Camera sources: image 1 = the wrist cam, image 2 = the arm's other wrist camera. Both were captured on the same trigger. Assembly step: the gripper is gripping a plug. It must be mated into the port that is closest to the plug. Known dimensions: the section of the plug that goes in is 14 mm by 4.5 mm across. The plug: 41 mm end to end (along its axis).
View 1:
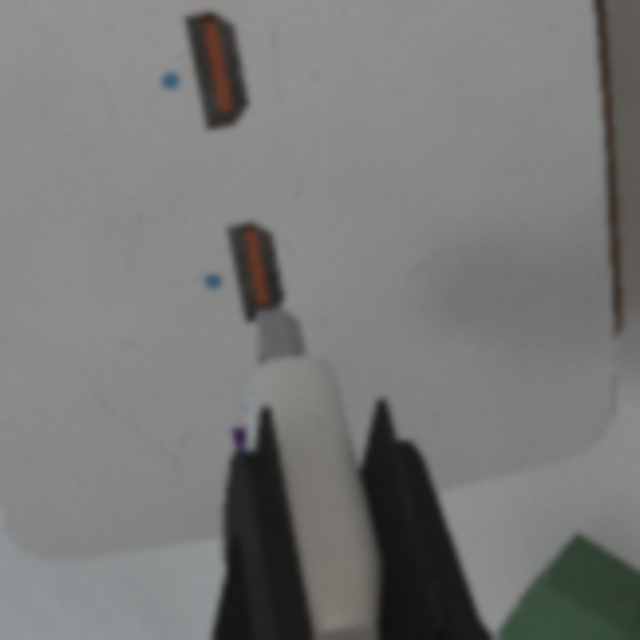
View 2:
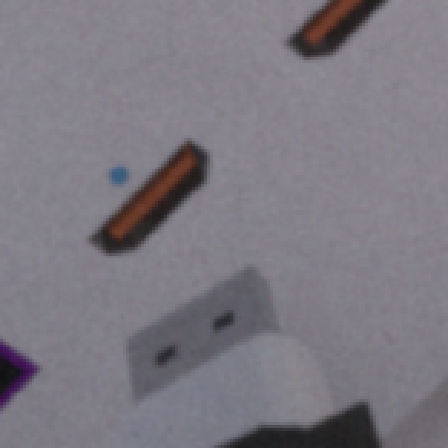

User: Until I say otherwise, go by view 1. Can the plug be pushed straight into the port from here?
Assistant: No. Tilt the plug's rear end 10.3° closer to the camera, pivoting on its tip. Twist it 7.5° counterclockwise, as seen from its rear end. Then slide it straight in.
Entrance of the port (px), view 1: (257, 272)
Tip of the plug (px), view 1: (276, 349)
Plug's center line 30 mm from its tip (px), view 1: (321, 570)
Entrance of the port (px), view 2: (154, 202)
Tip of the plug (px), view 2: (201, 313)
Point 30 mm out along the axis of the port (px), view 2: (249, 435)
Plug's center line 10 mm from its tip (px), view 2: (219, 409)
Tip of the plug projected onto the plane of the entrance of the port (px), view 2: (156, 203)
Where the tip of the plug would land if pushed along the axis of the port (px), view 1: (259, 271)
